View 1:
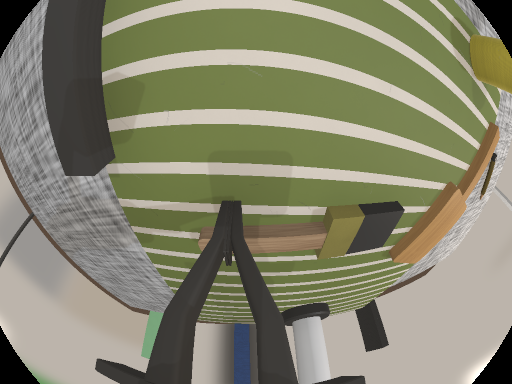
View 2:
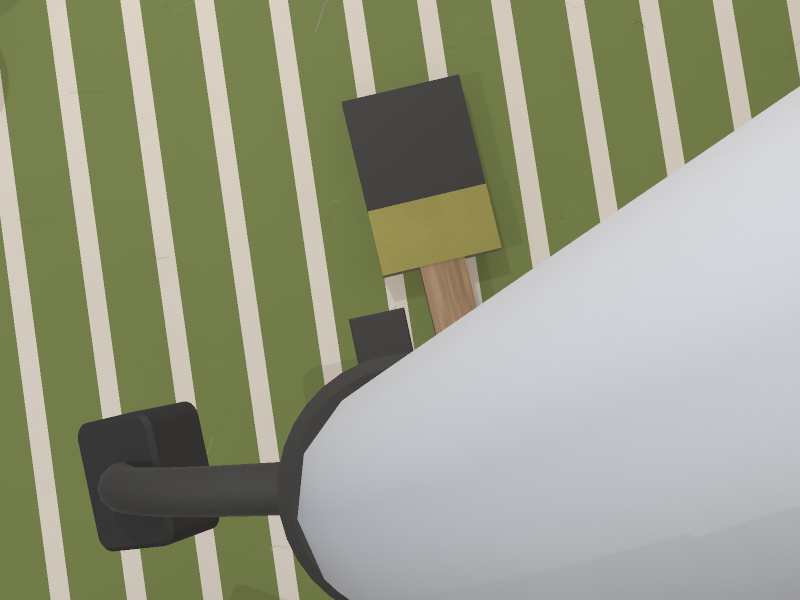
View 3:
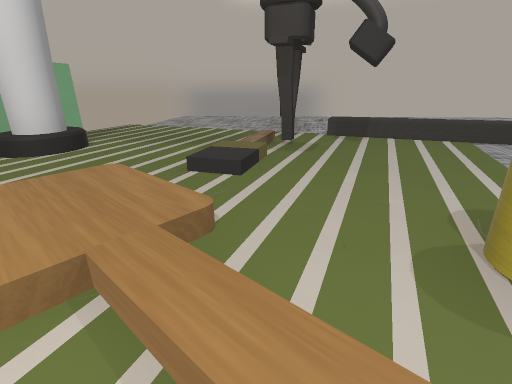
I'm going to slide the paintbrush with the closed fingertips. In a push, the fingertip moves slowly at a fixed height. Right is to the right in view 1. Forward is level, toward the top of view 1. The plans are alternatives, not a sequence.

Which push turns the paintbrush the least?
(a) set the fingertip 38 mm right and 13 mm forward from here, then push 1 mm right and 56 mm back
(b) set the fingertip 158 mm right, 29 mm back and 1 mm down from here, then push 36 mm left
(b)

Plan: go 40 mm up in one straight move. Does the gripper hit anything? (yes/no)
no

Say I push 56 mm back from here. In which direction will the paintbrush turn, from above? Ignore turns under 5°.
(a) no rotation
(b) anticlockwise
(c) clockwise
b

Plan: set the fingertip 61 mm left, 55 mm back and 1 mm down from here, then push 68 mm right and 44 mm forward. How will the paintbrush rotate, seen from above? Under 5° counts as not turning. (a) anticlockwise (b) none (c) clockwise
c

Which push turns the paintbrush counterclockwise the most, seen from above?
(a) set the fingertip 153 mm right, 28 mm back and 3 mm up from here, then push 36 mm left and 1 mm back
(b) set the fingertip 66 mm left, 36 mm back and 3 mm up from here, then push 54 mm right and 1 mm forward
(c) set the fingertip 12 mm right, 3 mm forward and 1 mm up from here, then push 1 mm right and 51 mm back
(c)

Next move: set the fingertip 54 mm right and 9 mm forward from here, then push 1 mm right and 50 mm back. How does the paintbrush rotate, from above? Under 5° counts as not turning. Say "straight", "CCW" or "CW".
CCW

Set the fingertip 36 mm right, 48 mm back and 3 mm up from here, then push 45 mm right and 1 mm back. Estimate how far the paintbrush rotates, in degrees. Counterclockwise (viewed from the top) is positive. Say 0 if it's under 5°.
8

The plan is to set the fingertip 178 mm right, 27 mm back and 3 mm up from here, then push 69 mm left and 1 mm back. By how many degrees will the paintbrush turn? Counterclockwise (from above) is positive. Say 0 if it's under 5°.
0

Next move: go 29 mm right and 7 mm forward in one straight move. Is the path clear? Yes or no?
Yes

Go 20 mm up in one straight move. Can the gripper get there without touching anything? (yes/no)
yes
